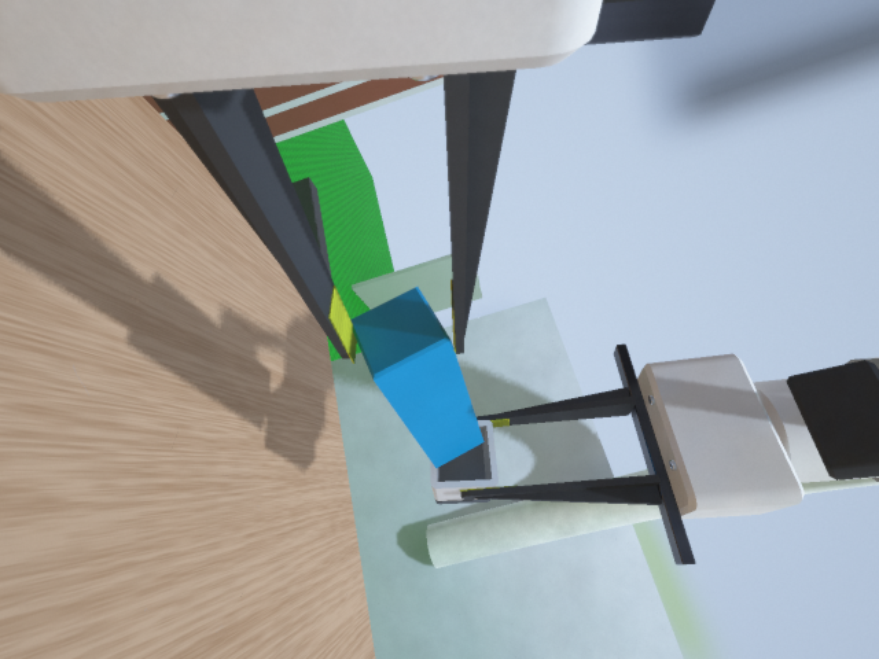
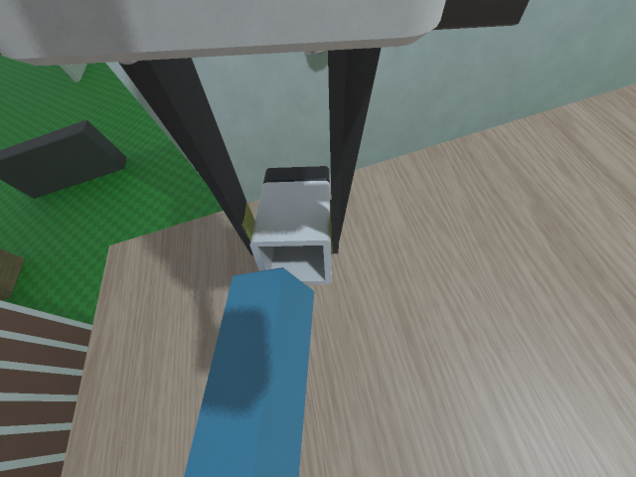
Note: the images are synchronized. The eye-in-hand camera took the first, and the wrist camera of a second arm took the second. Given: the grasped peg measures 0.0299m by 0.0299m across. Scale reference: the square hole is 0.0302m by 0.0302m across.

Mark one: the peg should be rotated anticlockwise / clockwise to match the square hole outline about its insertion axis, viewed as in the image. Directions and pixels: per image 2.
clockwise
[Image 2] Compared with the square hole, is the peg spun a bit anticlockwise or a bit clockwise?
anticlockwise
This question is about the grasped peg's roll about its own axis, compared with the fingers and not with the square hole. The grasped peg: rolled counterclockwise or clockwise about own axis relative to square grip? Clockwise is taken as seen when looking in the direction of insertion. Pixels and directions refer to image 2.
counterclockwise
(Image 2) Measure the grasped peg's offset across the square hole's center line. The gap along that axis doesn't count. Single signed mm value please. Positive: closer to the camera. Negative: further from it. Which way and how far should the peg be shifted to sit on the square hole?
9
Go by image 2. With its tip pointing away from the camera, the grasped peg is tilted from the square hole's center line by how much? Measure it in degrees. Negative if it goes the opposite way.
-10
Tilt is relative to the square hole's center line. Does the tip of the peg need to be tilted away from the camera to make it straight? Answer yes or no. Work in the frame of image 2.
yes
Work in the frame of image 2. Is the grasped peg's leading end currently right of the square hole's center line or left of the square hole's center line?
left
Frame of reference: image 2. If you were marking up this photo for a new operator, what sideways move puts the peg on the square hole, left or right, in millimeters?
Right, 9 mm
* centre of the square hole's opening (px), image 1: [462, 452]
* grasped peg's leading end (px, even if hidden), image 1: [448, 433]
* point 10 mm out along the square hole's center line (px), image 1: [463, 448]
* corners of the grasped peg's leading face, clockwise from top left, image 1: [418, 424], [459, 402], [481, 441], [437, 466]
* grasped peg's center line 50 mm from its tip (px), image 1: [429, 395]
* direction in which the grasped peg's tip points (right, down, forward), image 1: [0.20, 0.56, 0.80]
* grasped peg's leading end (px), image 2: [275, 282]
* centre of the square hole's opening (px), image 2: [294, 265]
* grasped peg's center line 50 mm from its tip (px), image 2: [257, 392]
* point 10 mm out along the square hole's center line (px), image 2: [292, 282]
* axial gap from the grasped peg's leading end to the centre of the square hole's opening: 5 mm
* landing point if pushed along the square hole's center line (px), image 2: [276, 273]
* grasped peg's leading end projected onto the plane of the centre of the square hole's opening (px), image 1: [449, 435]
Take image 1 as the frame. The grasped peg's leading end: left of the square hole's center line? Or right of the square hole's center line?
left
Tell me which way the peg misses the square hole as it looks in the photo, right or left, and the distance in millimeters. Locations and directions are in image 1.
Left, 8 millimeters
